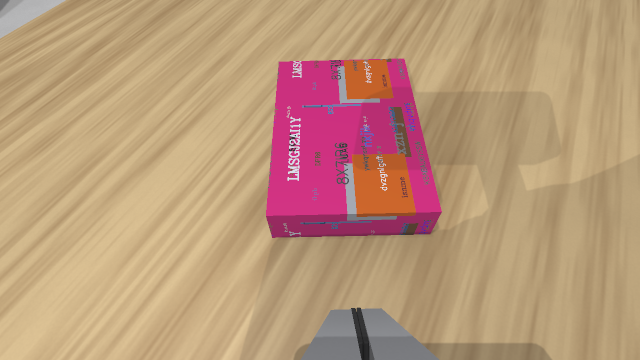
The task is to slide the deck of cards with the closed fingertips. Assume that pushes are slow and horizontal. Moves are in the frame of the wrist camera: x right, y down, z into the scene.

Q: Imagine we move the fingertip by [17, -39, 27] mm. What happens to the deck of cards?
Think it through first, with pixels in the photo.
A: The push goes from [356, 317] to [391, 191].
In the photo, it goes mostly up.
The center of mass is at [345, 137]. Projected to the push's height, it's at [345, 142].
The push's line passes right of the center of mass.
Pushing up, right of the center of mass, turns it counterclockwise.
Answer: It slides, and turns counterclockwise by about 10° (seen from above).
